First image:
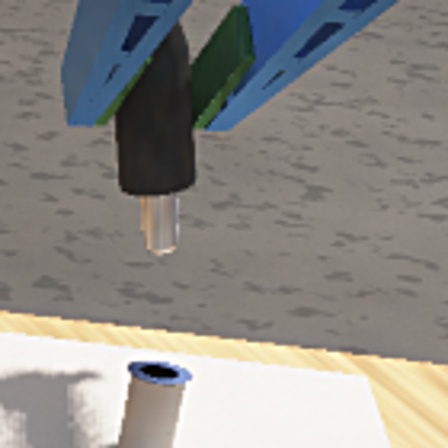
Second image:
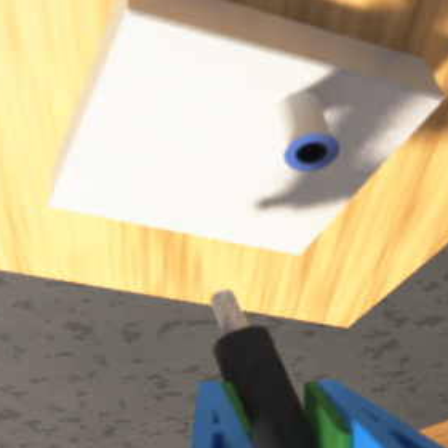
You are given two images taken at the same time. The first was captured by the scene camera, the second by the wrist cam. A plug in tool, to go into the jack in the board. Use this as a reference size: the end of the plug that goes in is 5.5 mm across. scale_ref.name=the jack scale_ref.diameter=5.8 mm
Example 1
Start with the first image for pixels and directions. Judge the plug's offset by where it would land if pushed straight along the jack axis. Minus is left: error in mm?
-3.1 mm
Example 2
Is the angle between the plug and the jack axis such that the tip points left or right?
Right
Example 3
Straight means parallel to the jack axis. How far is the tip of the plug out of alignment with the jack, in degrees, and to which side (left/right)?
13.4 degrees, right
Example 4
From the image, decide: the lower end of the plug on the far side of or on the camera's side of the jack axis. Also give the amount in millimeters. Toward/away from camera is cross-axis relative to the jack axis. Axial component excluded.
38.6 mm to the far side
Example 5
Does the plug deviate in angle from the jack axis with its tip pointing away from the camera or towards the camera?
Away
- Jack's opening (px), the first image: (159, 372)
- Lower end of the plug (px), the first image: (162, 249)
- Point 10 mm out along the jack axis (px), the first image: (172, 307)
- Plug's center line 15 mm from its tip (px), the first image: (156, 158)
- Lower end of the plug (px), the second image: (220, 293)
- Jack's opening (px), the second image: (311, 152)
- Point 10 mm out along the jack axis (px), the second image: (323, 196)
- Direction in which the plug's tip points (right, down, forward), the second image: [-0.26, -0.71, 0.66]
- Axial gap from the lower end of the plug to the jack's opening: 6.8 mm
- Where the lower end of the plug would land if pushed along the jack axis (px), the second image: (217, 266)
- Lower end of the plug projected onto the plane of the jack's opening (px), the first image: (154, 290)
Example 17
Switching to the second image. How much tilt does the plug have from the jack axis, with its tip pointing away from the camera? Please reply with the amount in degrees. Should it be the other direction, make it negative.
-4.7
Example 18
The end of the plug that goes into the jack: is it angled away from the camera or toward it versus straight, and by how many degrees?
Toward the camera, 4.7°
